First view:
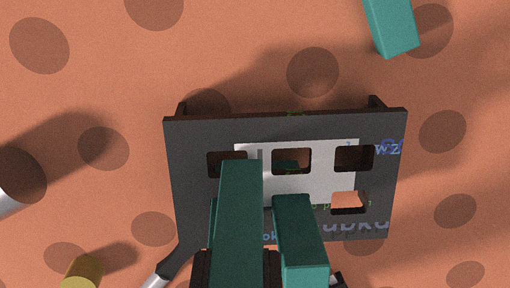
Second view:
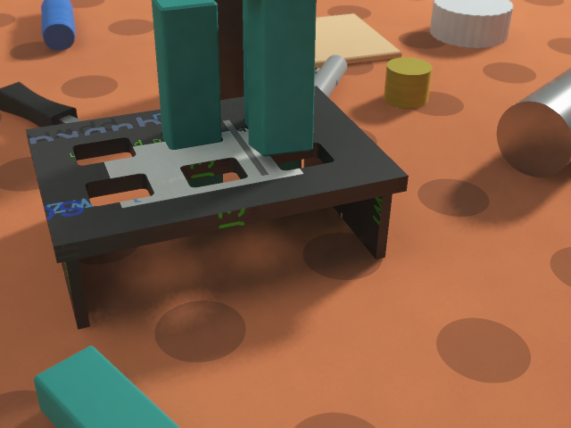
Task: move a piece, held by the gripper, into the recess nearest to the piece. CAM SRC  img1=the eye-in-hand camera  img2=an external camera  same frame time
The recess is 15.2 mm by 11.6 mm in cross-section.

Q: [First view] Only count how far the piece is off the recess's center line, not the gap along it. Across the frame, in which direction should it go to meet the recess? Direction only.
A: left
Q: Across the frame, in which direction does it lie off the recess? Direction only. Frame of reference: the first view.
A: right
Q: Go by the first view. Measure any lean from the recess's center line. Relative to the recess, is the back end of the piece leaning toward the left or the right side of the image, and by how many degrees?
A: Toward the left side, 3.4 degrees
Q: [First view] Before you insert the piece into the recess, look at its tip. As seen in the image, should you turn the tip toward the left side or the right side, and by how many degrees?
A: The left side, 3.4 degrees
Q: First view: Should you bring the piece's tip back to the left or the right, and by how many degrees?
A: The left, 3.4°
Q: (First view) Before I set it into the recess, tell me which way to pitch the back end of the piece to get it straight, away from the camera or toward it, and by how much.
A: Toward the camera by 10.7°
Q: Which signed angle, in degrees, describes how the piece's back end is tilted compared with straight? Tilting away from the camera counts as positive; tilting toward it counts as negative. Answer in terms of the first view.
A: +10.7°
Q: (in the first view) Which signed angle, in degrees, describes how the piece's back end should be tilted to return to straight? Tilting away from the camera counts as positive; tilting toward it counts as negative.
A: -10.7°
